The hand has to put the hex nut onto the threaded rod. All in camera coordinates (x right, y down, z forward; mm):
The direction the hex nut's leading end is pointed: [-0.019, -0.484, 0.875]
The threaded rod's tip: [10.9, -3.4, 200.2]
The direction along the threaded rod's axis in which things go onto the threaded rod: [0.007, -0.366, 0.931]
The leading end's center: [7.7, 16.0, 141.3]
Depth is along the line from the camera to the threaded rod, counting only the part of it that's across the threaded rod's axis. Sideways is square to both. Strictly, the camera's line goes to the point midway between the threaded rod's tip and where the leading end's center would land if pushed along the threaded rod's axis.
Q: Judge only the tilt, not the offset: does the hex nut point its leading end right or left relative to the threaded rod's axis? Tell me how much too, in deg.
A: left, 1°
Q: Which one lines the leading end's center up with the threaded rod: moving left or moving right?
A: right
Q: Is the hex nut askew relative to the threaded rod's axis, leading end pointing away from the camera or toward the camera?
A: toward
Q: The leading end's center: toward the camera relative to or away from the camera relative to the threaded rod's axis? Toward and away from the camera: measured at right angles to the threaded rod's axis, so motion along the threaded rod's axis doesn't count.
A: toward
